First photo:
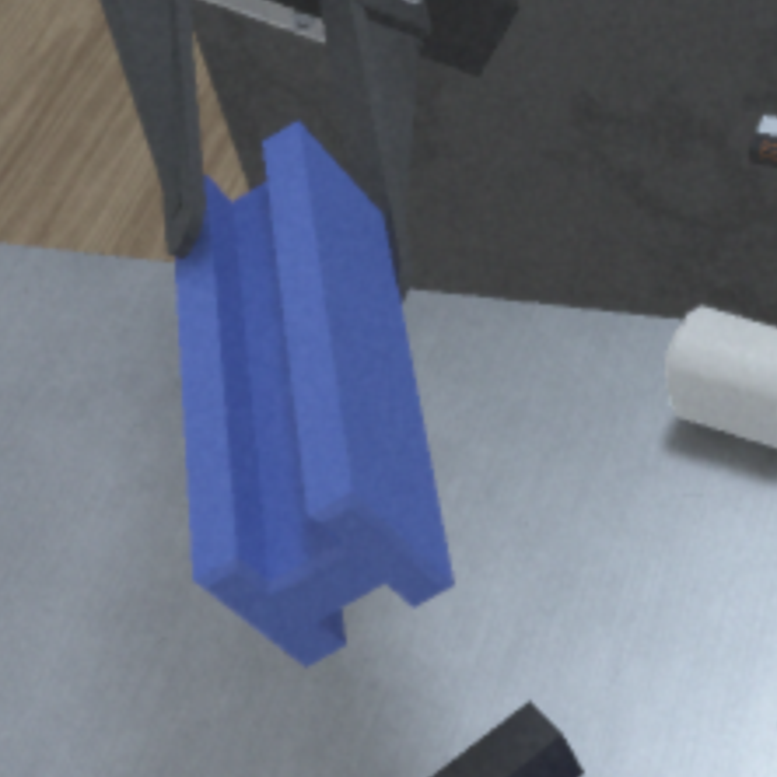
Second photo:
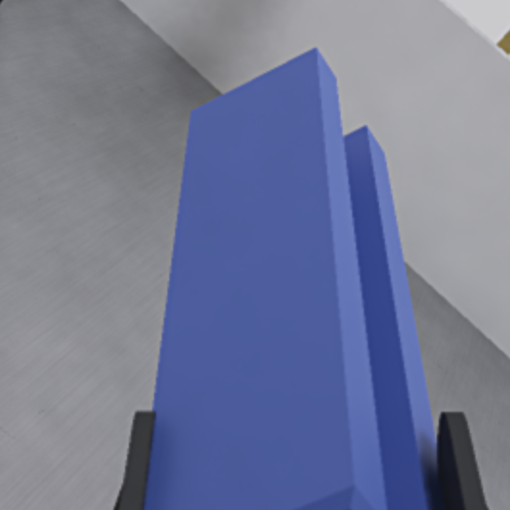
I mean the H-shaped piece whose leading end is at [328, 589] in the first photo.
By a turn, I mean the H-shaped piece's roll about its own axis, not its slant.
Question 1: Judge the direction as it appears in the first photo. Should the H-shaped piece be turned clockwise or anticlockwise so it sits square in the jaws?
Anticlockwise
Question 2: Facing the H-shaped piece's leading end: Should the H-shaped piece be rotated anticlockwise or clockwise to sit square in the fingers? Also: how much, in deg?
31 deg anticlockwise
